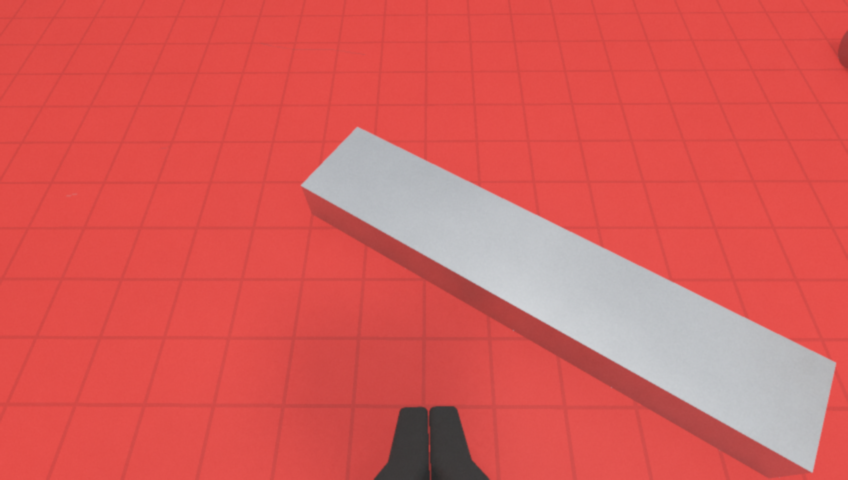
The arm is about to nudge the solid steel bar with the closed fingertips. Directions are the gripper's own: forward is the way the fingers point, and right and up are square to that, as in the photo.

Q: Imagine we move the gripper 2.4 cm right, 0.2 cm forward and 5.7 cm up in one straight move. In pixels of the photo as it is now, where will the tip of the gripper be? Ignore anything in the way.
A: (512, 241)

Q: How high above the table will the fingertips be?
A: 5.1 cm

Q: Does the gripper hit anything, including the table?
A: No

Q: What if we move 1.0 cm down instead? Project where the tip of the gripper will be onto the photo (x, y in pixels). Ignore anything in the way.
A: (430, 468)
